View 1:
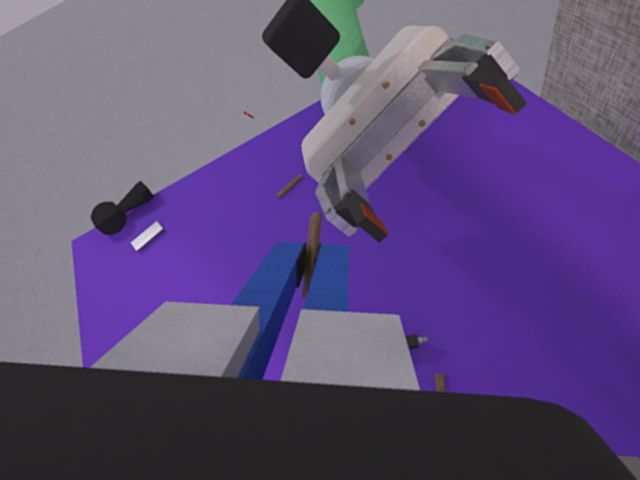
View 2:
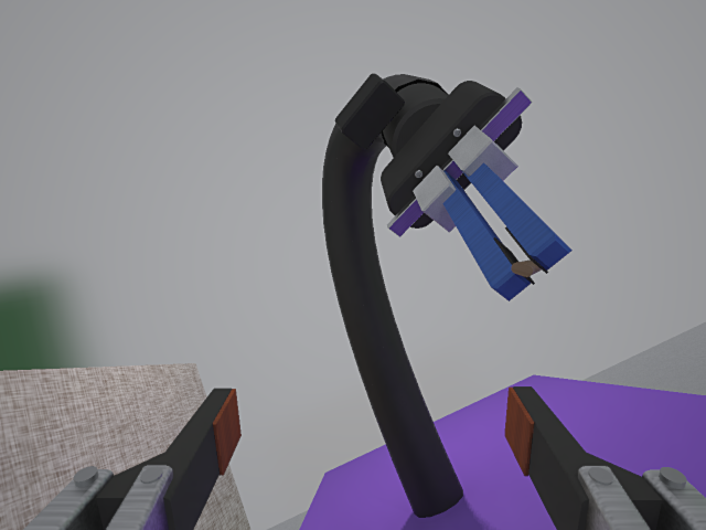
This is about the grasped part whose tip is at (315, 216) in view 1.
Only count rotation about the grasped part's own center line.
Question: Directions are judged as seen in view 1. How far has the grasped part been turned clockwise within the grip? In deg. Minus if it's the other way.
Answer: 30
